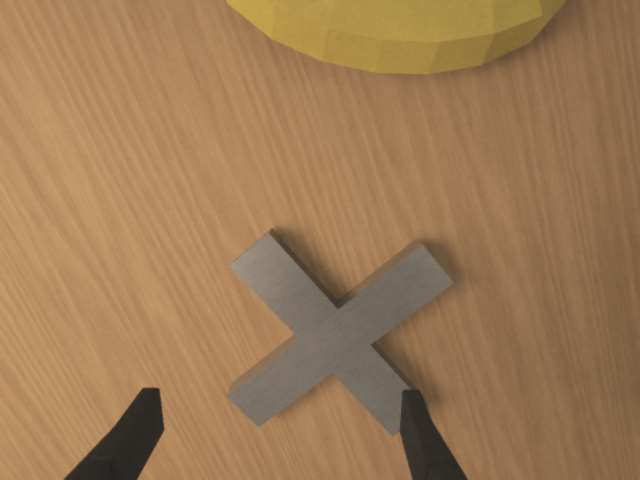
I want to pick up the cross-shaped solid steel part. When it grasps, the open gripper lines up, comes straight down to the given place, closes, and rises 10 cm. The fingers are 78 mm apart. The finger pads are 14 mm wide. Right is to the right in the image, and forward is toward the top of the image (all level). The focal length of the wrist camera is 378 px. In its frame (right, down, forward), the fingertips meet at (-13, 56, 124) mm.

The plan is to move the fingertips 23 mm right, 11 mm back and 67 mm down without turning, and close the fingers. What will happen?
It's held firmly, and lifts cleanly.
